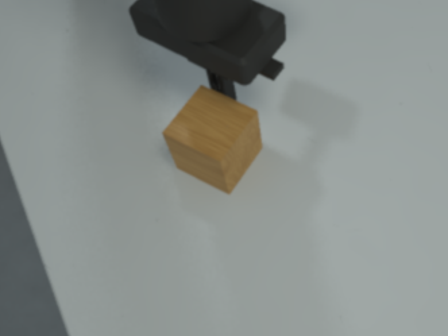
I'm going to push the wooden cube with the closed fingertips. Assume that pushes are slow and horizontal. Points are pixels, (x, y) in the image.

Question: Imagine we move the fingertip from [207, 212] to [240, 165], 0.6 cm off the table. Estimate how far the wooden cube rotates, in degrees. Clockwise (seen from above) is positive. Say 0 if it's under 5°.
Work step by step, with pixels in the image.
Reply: In the image, it goes mostly up.
The center of mass is at [215, 140]. Projected to the push's height, it's at [219, 154].
The push's line passes right of the center of mass.
Pushing up, right of the center of mass, turns it counterclockwise.
Answer: -25
